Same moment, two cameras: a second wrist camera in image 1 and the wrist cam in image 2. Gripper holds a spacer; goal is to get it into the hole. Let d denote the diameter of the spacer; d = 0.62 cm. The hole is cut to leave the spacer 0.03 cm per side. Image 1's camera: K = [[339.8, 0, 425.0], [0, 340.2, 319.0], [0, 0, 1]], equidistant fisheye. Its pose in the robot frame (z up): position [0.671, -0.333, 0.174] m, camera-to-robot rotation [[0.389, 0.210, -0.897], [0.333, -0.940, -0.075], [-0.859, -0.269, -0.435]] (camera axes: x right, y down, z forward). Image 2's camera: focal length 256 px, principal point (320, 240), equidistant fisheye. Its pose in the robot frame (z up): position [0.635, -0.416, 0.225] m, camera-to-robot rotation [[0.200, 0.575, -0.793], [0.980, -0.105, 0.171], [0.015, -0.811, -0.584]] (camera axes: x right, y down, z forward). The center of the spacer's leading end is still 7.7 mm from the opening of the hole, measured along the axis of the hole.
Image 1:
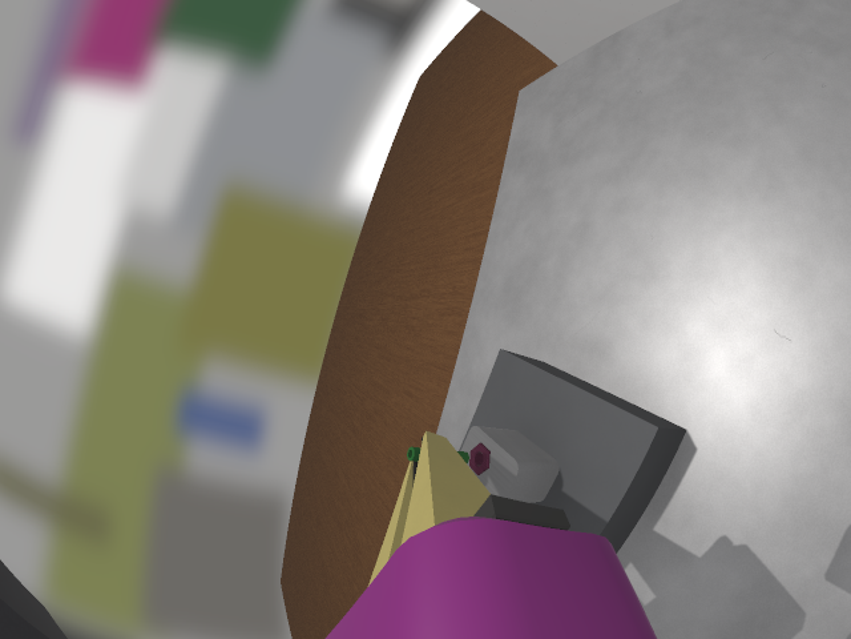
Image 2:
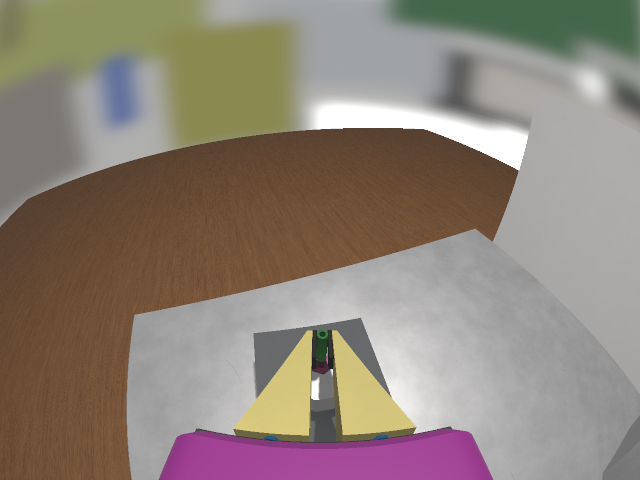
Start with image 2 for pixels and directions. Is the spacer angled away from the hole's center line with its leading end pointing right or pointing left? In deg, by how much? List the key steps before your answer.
Leading end at (321, 357)
20 mm back along its center line: (322, 341)
If it were straight, that would be at (322, 341)
The difference has a component of 0.0 px left
At about 1.77 px/mm, that's 0.0 / 1.77 = 0.0 mm
Its rear end leans asin(0.0 / 20) = 0° that way
=> 0°
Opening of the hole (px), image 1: (478, 459)
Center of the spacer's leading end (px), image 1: (465, 458)
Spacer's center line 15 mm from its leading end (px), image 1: (437, 456)
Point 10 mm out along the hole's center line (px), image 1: (461, 458)
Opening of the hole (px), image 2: (321, 363)
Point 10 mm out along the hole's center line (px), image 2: (321, 356)
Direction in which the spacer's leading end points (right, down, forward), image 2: [-0.02, 0.81, 0.58]
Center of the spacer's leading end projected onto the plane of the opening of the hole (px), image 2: (321, 363)
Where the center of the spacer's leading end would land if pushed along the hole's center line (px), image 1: (478, 459)
